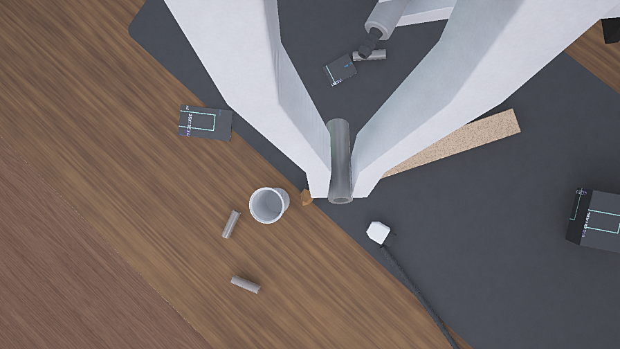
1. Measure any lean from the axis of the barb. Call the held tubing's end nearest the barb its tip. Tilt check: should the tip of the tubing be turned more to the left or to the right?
right
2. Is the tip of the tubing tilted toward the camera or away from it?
away
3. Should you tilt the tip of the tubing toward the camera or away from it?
toward
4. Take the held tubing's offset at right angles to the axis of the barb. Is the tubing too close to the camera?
No.
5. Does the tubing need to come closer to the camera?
Yes.
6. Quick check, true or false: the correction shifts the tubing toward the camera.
True
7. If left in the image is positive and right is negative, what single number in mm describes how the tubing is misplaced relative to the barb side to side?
-5.4 mm
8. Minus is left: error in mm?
5.4 mm
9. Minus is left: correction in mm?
-5.4 mm
